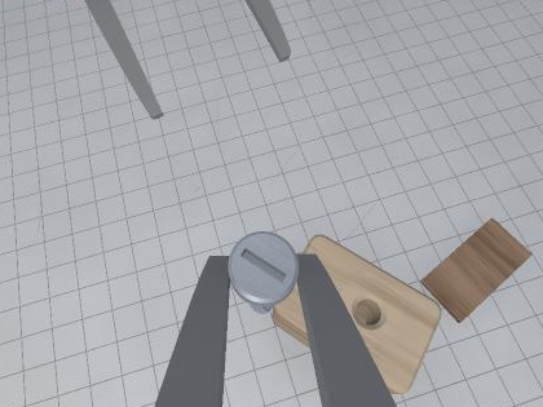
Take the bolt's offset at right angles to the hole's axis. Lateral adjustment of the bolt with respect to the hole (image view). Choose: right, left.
Right

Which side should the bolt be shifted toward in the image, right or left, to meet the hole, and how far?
Right, 44 mm
